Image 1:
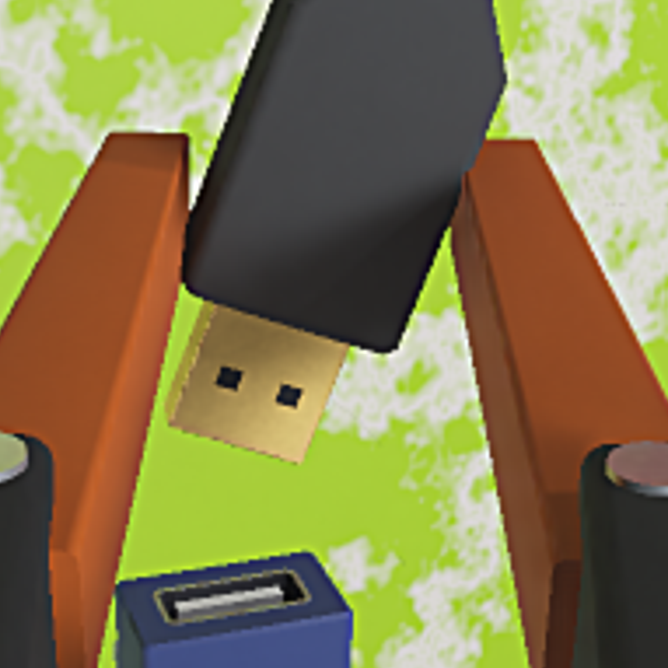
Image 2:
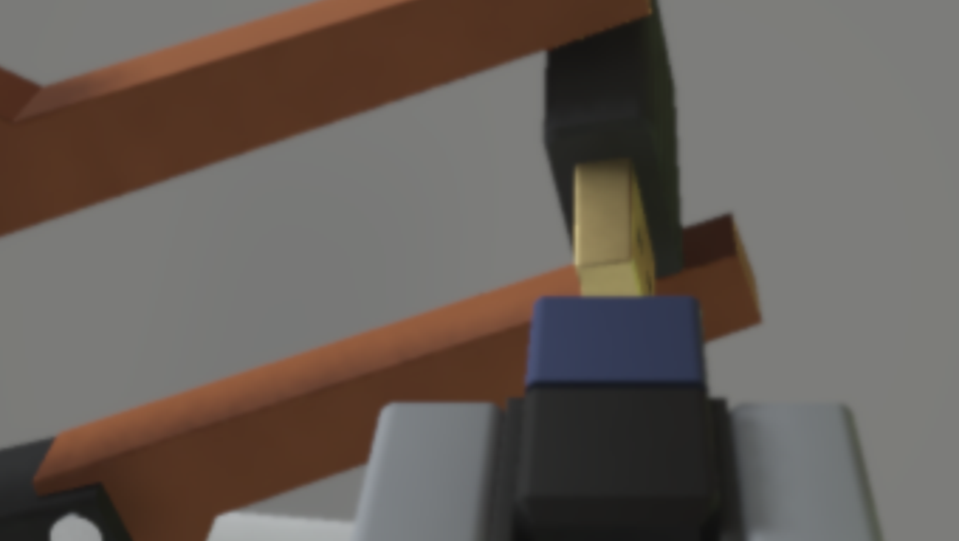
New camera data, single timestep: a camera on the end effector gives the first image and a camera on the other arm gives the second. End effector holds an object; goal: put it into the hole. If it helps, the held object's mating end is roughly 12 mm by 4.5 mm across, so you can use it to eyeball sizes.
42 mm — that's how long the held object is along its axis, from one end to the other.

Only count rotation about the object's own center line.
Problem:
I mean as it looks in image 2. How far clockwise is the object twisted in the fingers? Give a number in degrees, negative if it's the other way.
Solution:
+11
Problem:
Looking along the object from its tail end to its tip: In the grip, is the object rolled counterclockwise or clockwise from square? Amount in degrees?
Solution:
counterclockwise, 11°
